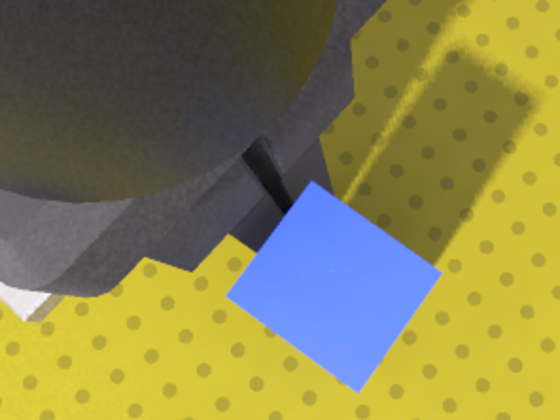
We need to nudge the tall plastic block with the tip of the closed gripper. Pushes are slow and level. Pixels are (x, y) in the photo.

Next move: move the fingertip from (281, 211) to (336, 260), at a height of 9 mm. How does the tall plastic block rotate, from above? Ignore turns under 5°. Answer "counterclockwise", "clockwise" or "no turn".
clockwise
